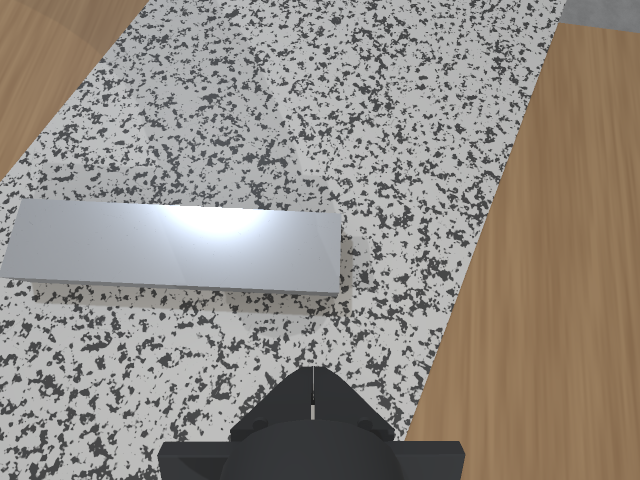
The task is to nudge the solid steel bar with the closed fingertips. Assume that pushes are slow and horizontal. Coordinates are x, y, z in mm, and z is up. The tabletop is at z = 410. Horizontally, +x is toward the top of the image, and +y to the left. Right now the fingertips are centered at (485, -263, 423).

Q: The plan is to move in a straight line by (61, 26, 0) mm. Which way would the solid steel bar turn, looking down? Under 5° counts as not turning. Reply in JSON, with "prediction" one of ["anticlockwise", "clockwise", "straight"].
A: {"prediction": "anticlockwise"}

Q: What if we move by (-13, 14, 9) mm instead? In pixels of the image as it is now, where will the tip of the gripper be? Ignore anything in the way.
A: (282, 401)

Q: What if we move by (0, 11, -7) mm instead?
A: (292, 367)
